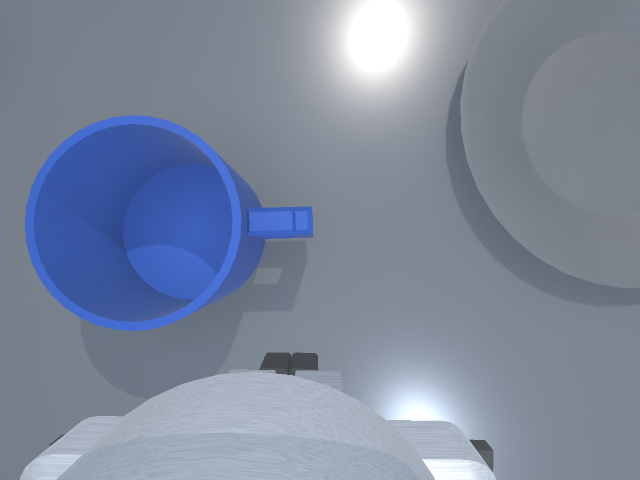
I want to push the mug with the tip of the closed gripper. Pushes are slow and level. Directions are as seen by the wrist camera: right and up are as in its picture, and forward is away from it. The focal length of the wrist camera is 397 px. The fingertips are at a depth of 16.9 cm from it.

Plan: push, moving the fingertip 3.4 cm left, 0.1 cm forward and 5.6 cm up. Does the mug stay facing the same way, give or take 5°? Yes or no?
No

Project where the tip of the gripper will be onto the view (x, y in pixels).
(212, 239)

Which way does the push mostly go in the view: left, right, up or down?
up
